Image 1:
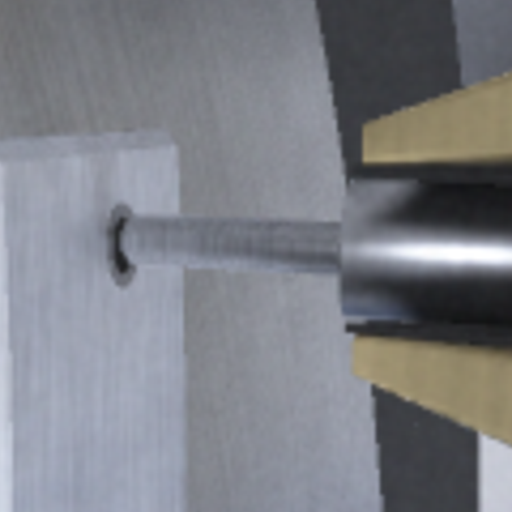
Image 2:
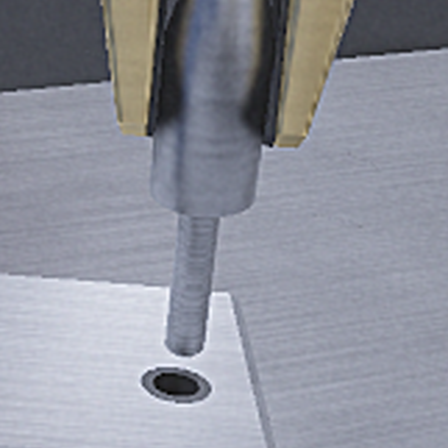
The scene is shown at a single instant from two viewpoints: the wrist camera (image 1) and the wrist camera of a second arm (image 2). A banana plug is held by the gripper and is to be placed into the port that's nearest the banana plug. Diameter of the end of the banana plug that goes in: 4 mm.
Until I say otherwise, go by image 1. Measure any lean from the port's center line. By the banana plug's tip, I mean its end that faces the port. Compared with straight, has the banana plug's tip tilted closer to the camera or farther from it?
Closer to the camera.
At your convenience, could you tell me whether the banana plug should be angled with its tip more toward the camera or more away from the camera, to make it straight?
Away
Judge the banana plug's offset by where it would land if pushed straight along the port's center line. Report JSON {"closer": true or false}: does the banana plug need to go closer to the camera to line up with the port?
{"closer": false}
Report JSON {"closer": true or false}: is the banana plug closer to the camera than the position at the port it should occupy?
{"closer": true}
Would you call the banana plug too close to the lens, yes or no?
Yes
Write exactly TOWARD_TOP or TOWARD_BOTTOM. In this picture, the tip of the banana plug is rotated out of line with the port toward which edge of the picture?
TOWARD_TOP
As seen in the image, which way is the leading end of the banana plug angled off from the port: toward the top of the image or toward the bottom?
top
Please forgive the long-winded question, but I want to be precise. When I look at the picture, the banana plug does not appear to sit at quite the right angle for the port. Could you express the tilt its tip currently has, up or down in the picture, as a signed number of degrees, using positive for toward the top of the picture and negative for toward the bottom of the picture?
+3°
